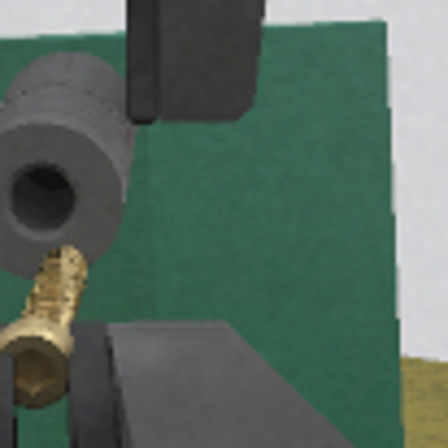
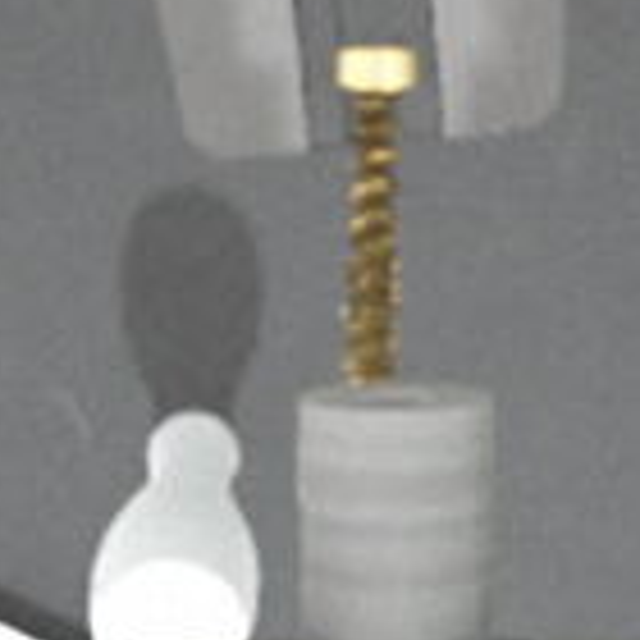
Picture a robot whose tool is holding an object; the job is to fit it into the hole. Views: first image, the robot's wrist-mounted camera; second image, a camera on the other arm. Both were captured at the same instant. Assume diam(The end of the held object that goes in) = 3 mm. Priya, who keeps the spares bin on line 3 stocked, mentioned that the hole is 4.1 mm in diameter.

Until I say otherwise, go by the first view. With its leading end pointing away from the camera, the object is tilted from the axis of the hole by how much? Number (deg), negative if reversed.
-2
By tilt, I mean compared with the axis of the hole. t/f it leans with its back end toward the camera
false
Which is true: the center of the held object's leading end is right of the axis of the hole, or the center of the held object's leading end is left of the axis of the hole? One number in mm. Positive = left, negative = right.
-2.5
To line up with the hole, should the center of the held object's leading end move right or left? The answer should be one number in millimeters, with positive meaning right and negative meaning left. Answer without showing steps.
-2.5
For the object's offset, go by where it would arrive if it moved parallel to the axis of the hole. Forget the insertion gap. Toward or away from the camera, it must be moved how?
Toward the camera
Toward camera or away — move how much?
3.7 mm toward the camera.
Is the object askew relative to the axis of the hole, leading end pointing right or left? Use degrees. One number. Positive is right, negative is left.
1
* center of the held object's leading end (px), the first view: [64, 268]
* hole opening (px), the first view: [41, 202]
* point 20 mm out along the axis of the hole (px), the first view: [11, 296]
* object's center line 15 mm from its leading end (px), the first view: [38, 350]
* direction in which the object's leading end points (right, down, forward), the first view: [0.11, -0.22, 0.97]
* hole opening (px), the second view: [395, 396]
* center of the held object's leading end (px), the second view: [370, 380]
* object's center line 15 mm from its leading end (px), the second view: [375, 106]
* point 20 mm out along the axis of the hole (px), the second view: [393, 13]
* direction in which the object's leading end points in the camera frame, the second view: [-0.02, 0.99, 0.12]
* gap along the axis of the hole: 0.2 mm
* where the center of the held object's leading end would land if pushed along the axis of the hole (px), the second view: [370, 384]
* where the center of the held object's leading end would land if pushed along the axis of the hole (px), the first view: [65, 267]
